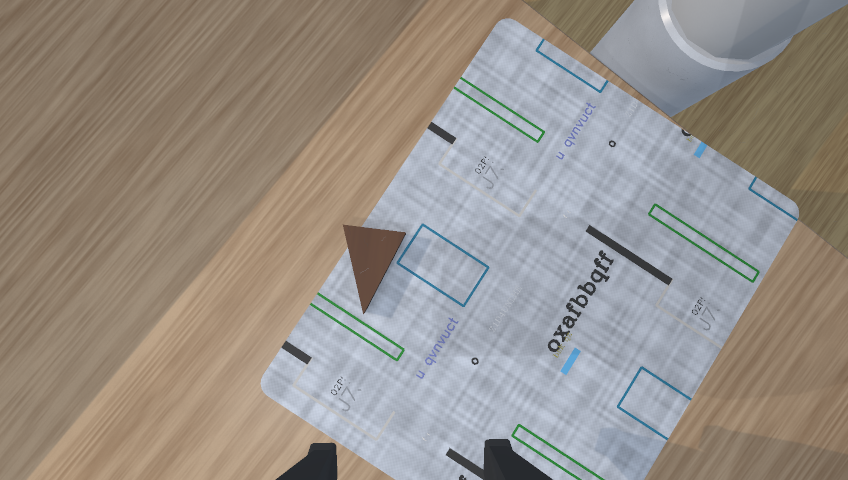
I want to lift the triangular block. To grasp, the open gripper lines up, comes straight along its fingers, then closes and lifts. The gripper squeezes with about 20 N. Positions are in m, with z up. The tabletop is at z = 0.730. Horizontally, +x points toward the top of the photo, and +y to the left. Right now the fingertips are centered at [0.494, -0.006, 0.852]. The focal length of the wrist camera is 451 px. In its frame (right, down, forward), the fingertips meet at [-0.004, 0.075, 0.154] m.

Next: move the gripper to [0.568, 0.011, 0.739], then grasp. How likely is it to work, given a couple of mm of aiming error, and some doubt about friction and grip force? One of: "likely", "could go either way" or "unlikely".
likely

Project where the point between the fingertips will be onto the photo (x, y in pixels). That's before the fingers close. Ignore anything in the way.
[382, 253]

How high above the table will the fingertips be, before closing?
0.009 m

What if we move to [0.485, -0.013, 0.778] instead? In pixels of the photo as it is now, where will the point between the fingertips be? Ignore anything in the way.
[424, 415]
